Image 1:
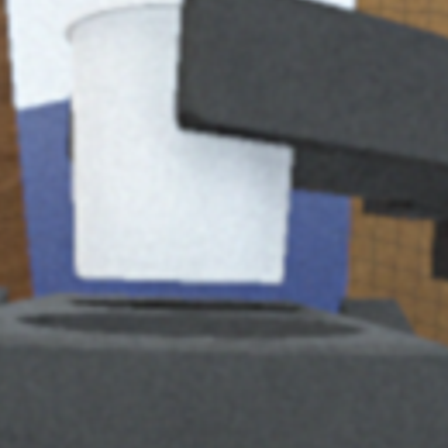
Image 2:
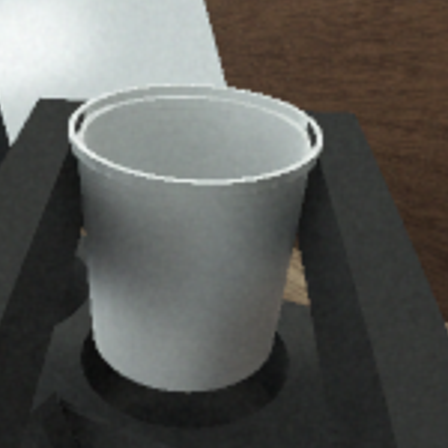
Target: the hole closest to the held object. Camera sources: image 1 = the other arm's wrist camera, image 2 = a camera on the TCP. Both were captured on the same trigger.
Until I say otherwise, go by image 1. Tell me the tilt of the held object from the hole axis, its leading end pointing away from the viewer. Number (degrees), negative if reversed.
0
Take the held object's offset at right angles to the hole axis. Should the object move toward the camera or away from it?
away
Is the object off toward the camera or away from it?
toward
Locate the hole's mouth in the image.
(185, 305)
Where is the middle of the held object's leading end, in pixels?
(179, 278)
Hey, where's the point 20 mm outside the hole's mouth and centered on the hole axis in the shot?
(189, 190)
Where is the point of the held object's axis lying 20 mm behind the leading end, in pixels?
(182, 163)
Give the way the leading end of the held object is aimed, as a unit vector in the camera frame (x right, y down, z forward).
[-0.03, 1.00, -0.04]
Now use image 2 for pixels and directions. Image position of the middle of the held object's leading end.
(183, 331)
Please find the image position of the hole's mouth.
(185, 355)
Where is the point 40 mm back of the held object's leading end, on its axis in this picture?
(194, 147)
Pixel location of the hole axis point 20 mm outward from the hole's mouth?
(190, 272)
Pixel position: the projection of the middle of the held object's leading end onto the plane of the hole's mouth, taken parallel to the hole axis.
(182, 349)
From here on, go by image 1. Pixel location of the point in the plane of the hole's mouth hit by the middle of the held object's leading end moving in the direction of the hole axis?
(178, 305)
